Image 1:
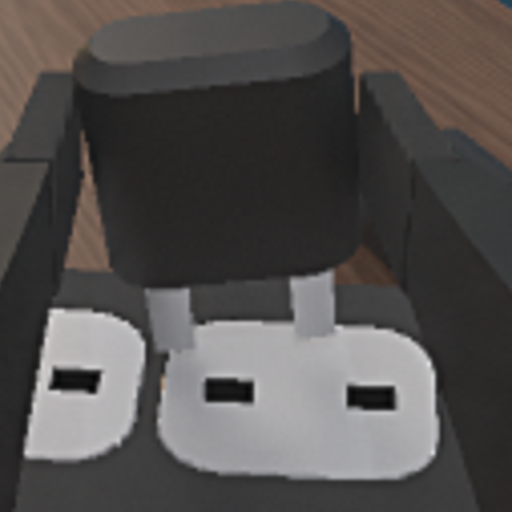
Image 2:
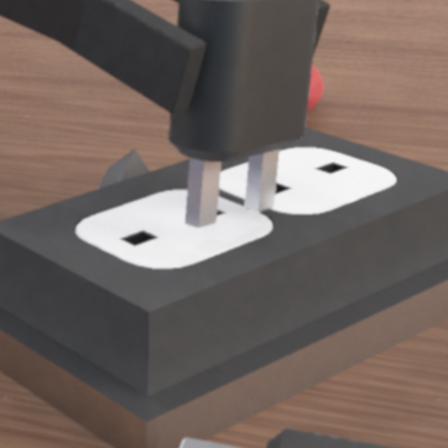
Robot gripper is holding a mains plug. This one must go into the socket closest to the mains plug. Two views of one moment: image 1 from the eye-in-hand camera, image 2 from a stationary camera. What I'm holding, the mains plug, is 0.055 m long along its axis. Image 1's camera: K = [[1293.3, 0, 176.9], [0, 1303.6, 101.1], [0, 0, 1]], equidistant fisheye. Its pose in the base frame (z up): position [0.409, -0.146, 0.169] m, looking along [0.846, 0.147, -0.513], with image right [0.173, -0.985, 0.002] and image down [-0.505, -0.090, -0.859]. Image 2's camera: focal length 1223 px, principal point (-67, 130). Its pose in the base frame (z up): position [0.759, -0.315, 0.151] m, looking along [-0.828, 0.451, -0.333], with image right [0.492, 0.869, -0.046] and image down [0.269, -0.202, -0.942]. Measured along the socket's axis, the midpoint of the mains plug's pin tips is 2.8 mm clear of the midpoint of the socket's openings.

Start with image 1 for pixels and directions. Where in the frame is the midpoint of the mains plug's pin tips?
(245, 337)

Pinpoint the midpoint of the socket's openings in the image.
(300, 394)

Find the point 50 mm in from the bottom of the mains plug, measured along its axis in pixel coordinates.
(212, 65)

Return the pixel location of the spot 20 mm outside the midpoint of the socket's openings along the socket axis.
(308, 293)

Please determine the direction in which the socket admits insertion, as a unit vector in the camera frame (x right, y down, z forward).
[0.00, 0.86, 0.51]

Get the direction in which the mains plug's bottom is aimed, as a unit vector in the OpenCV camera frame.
[0.12, 0.84, 0.53]

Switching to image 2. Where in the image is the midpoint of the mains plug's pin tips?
(230, 217)

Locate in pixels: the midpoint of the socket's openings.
(173, 225)

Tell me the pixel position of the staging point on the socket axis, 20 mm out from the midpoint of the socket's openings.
(175, 146)

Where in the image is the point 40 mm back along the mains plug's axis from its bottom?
(245, 47)

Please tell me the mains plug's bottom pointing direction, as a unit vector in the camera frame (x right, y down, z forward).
[-0.03, 0.97, 0.24]

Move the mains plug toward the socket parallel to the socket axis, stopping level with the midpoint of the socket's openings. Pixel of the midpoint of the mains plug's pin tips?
(229, 227)

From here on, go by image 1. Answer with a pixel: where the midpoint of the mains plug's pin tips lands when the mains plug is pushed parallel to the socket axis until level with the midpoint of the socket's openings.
(245, 351)

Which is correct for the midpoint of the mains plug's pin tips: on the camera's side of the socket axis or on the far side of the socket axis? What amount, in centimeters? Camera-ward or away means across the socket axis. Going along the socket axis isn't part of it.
Far side, 0.92 cm

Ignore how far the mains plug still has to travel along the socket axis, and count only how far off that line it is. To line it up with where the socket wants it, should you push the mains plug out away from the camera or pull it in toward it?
Pull in

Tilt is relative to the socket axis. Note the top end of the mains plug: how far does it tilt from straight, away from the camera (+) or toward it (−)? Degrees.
-2°

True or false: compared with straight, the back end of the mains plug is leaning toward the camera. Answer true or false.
true

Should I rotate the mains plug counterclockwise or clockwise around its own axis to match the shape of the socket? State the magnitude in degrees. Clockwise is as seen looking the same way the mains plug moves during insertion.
Clockwise, 5°

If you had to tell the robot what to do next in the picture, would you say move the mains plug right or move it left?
I'd say move it right.

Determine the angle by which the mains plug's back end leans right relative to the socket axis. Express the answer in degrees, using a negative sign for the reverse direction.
-7

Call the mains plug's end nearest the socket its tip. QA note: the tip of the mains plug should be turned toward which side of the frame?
Left
